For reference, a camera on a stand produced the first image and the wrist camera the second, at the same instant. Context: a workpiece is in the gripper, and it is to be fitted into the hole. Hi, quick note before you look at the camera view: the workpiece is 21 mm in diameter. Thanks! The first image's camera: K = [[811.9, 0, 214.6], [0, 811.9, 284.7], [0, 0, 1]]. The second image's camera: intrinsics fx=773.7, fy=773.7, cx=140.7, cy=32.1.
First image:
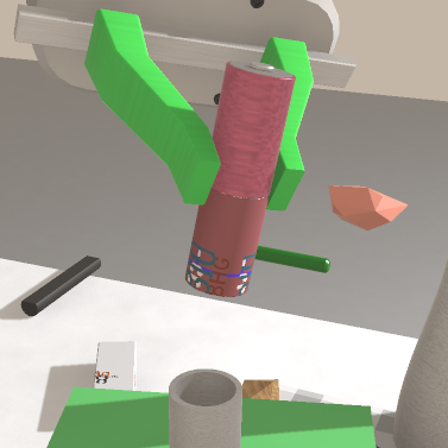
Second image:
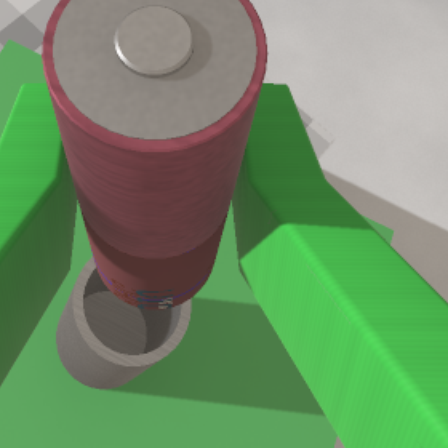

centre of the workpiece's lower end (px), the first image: (216,283)
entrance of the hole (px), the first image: (205,388)
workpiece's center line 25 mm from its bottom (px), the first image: (231,212)
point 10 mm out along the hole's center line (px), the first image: (205,364)
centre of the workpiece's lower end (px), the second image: (154,246)
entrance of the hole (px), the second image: (132,301)
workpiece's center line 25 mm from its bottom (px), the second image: (154,199)
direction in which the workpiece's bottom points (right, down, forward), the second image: [0.02, 0.51, 0.86]
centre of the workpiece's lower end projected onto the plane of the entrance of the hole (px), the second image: (119,295)
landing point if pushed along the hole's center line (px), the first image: (214,389)

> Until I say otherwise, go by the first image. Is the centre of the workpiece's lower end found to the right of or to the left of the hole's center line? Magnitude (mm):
right, 3 mm

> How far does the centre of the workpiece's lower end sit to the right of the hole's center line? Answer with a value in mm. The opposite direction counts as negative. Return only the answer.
3

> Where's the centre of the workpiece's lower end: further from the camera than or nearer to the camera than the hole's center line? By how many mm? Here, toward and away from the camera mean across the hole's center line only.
0 mm

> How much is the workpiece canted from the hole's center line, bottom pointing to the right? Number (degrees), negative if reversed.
-10

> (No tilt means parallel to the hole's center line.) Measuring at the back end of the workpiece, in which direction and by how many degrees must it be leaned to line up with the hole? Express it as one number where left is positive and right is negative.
+10°

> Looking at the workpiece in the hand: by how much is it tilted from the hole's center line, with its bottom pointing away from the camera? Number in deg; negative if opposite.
-3

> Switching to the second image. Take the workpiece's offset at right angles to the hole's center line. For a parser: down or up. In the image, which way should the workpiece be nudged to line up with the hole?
down

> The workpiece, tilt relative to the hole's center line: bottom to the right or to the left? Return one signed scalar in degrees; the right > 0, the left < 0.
11
